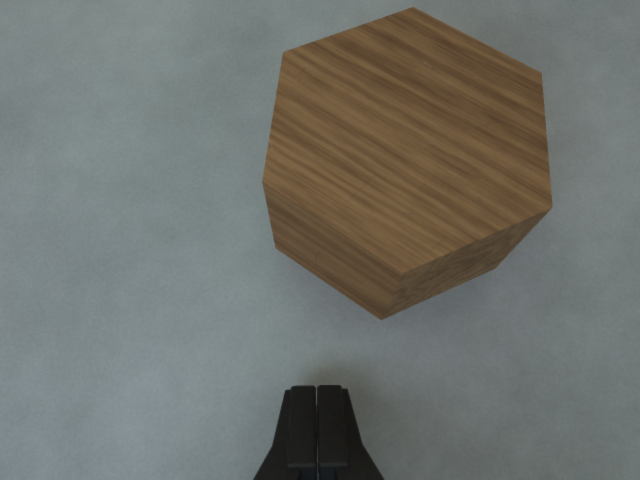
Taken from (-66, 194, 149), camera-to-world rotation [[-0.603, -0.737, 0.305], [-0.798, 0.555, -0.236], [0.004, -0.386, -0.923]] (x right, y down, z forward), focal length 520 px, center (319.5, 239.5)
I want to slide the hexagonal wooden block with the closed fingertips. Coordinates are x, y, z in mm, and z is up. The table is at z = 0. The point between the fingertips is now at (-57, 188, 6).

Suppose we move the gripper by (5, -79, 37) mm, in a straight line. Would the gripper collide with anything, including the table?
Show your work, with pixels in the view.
Path of the gripper's tip: (316, 413) to (570, 171)
Height above the table: 6 mm to 43 mm
After 34 mm, a finger hits the hexagonal wooden block at (393, 292).
Answer: Yes.
